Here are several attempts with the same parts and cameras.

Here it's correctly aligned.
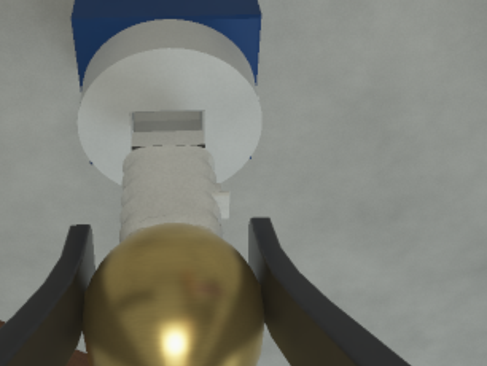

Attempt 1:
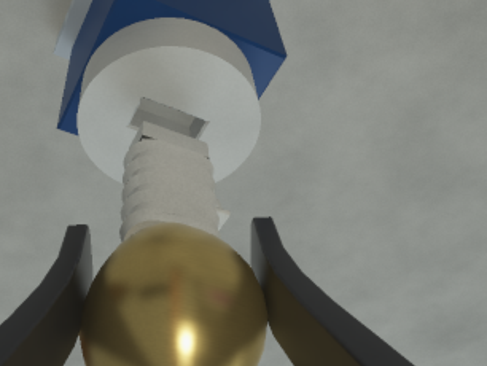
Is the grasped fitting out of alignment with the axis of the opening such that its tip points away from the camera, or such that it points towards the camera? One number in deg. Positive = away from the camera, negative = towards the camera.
0
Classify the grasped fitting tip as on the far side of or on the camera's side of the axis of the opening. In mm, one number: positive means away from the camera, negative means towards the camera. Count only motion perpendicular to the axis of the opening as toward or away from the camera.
0
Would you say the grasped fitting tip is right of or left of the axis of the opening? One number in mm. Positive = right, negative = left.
0
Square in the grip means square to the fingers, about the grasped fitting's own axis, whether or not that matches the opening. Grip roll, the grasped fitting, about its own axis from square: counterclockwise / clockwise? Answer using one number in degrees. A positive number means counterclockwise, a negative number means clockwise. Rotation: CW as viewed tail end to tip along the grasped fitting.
-26
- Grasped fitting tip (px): (168, 143)
